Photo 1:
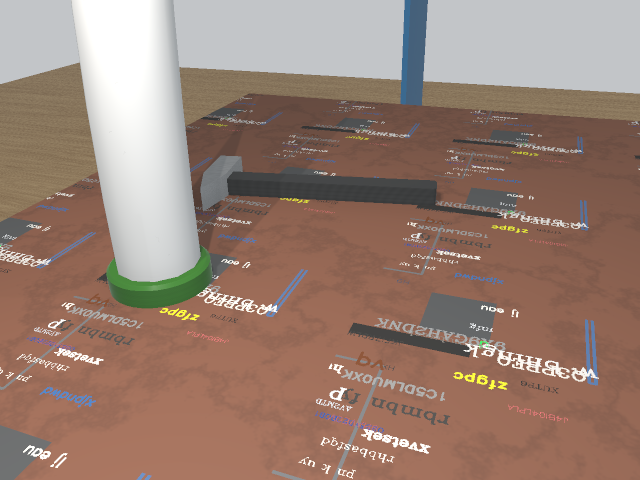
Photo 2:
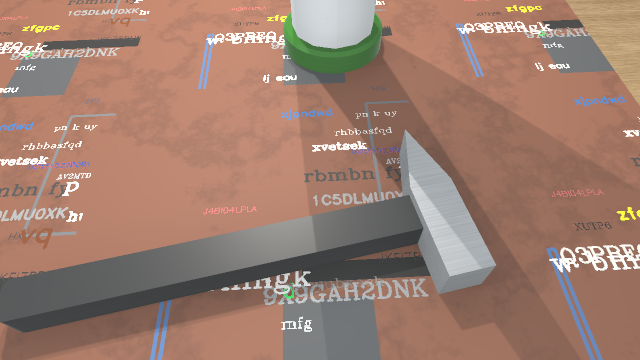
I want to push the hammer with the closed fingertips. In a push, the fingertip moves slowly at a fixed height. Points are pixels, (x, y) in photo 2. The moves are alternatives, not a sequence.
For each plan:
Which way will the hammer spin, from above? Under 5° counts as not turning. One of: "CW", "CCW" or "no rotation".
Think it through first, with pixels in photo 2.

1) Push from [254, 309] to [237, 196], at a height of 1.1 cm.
Center of mass: [410, 222]
Looking along the push, its line passes 10.4 cm left of the center of mass.
Pushing on the left turns it clockwise.
Answer: CW

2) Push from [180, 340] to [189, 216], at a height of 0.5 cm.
Center of mass: [410, 222]
Looking along the push, its line passes 14.1 cm left of the center of mass.
Pushing on the left turns it clockwise.
Answer: CW

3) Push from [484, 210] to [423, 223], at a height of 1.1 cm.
Center of mass: [410, 222]
Looking along the push, its line passes 0.1 cm left of the center of mass.
That leaves almost no lever to turn it.
Answer: no rotation

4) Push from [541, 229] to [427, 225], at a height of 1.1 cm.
Center of mass: [410, 222]
The line of the push goes through the center of mass.
That leaves almost no lever to turn it.
Answer: no rotation
